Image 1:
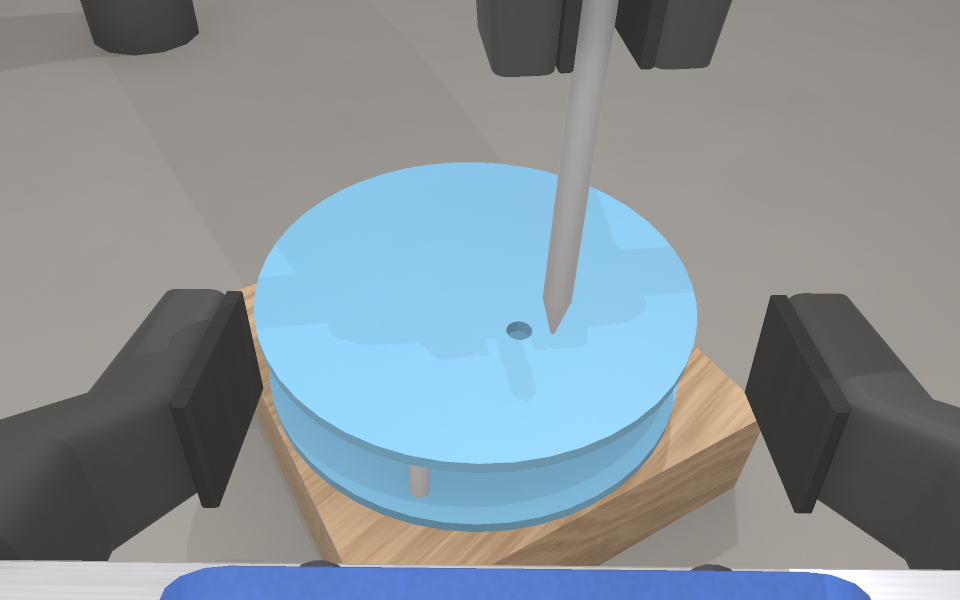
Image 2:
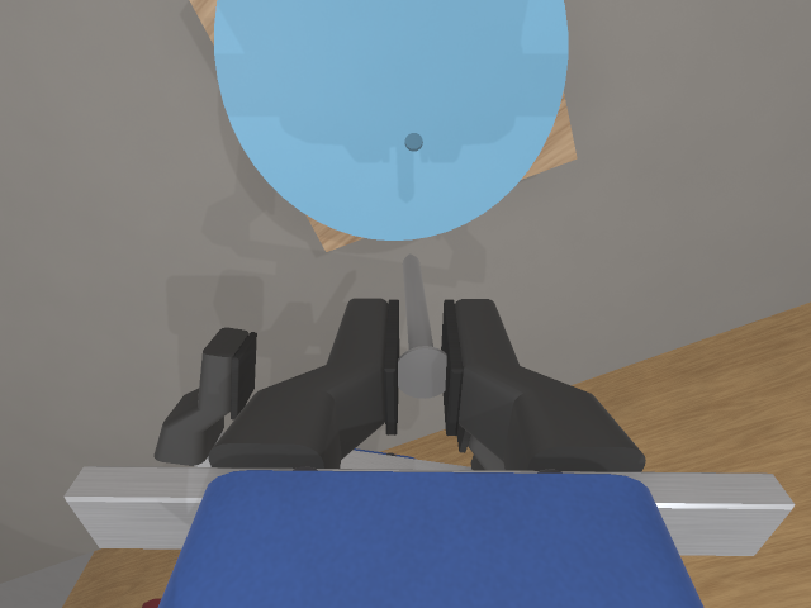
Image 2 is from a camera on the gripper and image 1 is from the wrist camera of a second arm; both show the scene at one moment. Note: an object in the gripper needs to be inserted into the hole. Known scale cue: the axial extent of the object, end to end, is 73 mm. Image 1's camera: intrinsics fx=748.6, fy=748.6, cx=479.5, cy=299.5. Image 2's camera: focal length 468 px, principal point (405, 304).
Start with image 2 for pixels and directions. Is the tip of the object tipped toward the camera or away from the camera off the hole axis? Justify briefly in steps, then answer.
If it were straight, the object would be seen about 26° from end-on
It's seen about 20° from end-on
Its tail end leans 26 - 20 = 6° toward the camera, so its tip points away from the camera
Answer: Away
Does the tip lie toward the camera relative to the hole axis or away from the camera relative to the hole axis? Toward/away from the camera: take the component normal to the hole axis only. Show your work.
Image 2: tip at (410, 254), hole at (413, 142)
Image 1: tip at (552, 332), hole at (519, 330)
Let g be the gap along the axis, d the offset away from image 2's camera, and s the offset to the right in image 2
s ≈ -2.0 mm
In image 2 it looks 37.2 mm out along the axis: 0.23 g + 0.97 d + 0.02 s = 37.2
In image 1 it looks 0.2 mm out along the axis: 0.71 g - 0.68 d + 0.2 s = 0.2
Solving: g = 30.7 mm, d = 31.1 mm
Answer: Away
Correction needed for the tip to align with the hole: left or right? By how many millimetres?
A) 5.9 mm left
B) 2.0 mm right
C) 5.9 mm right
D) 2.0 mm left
B
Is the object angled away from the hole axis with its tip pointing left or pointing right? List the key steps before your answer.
Tip at (410, 254)
50 mm back along its center line: (418, 322)
If it were straight, that would be at (410, 340)
The difference has a component of 7.9 px right
At about 3.88 px/mm, that's 7.9 / 3.88 = 2.0 mm
Its tail end leans asin(2.0 / 50) = 2° that way, so its tip points left
Answer: Left
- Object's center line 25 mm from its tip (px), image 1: (567, 226)
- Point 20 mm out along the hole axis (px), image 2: (414, 156)
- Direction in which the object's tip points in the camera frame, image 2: [-0.03, -0.44, 0.90]
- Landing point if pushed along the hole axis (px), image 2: (410, 220)
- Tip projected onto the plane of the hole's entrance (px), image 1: (539, 426)
